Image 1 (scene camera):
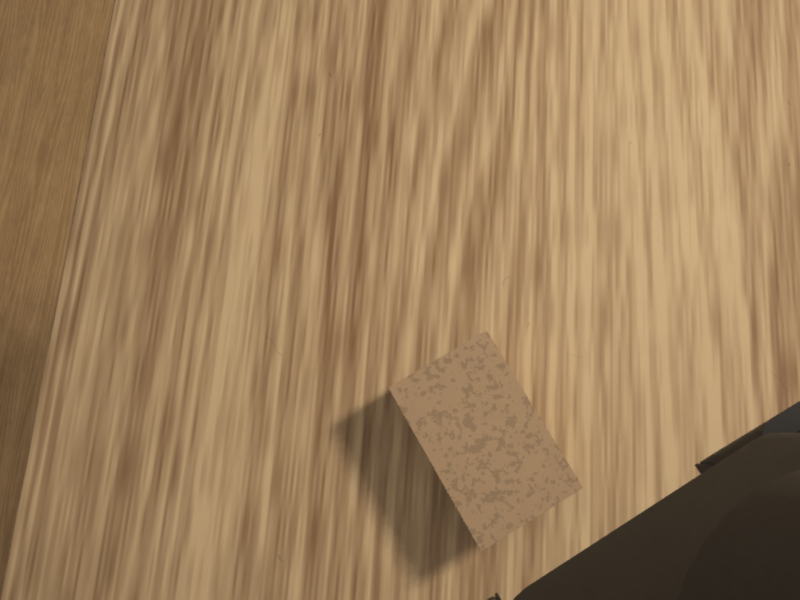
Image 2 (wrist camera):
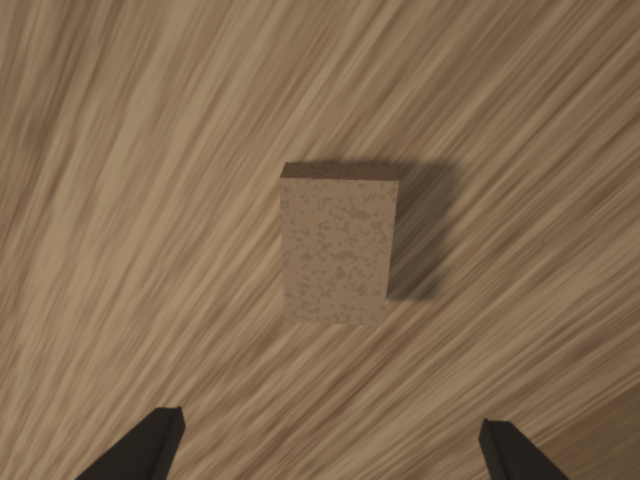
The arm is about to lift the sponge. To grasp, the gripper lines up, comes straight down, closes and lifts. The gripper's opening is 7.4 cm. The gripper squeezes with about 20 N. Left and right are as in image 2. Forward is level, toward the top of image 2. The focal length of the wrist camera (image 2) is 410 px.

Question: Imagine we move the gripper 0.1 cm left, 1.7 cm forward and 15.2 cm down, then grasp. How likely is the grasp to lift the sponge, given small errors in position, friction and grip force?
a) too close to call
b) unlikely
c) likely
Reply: a

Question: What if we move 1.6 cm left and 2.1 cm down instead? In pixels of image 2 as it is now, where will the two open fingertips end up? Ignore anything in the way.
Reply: (153, 355) and (402, 363)

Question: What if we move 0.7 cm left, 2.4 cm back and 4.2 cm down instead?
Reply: (212, 365) and (413, 372)
